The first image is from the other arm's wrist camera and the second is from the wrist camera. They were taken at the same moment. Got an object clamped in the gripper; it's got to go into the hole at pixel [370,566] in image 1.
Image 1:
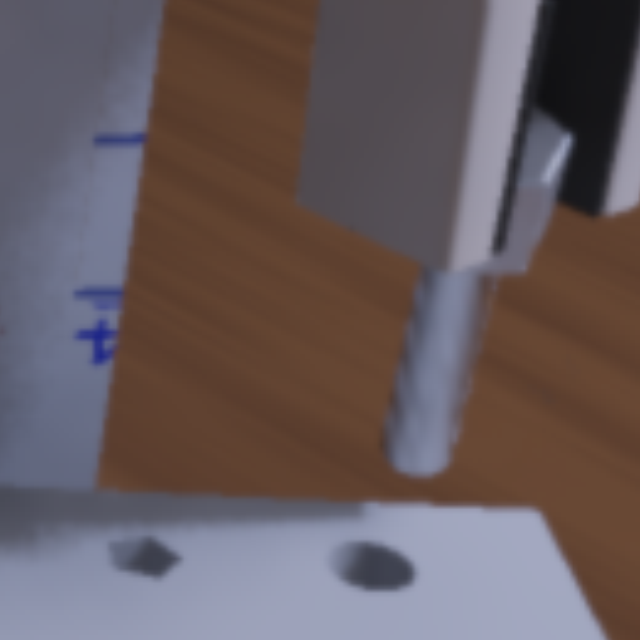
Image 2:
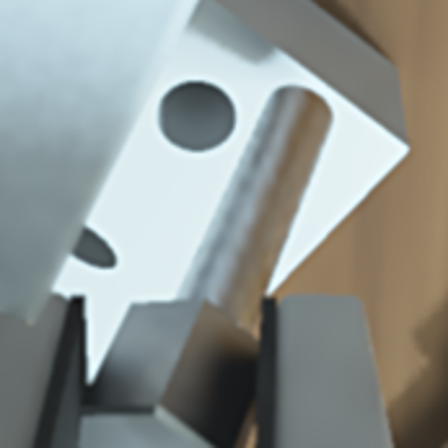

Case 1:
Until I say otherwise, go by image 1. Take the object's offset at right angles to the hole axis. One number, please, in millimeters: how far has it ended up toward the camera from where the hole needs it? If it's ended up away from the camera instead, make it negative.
-11.9 mm
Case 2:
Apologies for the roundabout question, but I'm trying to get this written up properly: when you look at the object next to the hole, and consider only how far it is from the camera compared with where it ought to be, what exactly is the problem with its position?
It's too far from the camera
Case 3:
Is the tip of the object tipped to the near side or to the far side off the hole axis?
Far side
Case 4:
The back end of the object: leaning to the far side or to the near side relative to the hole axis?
Near side
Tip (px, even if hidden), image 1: (415, 451)
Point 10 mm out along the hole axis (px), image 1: (388, 472)
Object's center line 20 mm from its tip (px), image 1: (450, 309)
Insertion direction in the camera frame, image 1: [-0.15, 0.93, 0.33]
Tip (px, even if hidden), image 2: (302, 107)
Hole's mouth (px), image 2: (196, 116)
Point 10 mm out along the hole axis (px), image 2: (189, 167)
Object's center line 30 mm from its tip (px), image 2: (200, 344)
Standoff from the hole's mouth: 6.4 mm
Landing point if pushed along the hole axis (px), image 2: (302, 77)
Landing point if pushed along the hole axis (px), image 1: (403, 509)
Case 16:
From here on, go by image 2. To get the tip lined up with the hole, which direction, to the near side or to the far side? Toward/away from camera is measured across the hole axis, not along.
Far side
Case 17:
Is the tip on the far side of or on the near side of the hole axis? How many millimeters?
Near side, 5.4 mm
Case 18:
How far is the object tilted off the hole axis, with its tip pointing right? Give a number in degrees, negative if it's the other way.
15
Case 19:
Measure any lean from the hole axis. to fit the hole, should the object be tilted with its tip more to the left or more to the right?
left
